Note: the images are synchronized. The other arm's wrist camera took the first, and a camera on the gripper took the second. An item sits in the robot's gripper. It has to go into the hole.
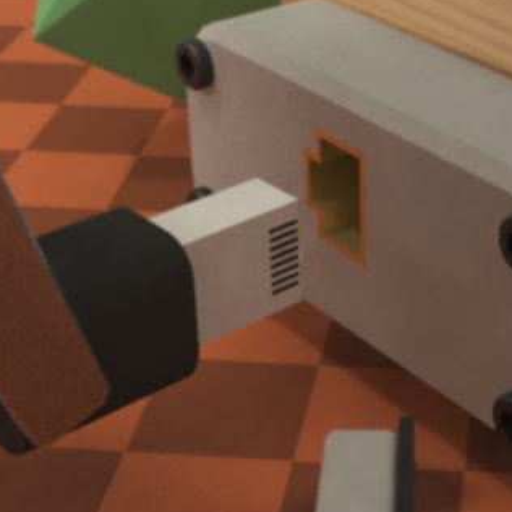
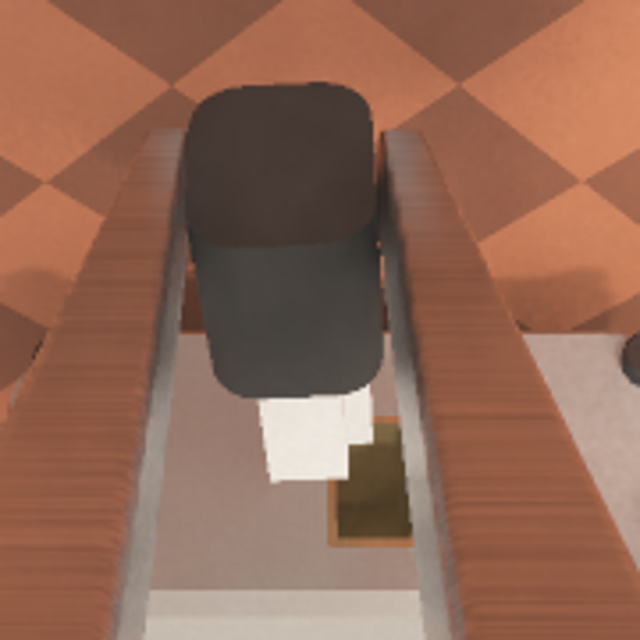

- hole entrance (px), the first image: (340, 197)
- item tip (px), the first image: (281, 238)
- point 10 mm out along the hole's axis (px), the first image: (265, 224)
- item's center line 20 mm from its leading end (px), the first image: (113, 308)
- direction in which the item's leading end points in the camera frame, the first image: [0.72, -0.30, 0.63]
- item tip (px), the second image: (308, 422)
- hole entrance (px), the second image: (374, 479)
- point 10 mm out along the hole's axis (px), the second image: (379, 420)
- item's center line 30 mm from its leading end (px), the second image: (283, 194)
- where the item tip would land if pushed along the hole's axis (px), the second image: (307, 495)
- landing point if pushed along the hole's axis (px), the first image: (375, 203)

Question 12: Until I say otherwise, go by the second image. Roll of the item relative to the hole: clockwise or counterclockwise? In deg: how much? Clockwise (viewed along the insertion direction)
0 degrees

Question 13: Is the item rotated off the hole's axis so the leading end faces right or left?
right

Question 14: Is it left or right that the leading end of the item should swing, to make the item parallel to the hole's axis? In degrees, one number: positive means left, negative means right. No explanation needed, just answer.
+4

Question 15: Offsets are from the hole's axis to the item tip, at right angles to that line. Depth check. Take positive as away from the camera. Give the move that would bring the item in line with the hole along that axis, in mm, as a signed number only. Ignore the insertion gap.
+2.2

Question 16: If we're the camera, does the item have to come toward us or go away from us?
away from us

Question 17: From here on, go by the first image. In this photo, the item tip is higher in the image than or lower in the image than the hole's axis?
lower

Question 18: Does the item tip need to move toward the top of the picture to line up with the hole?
yes
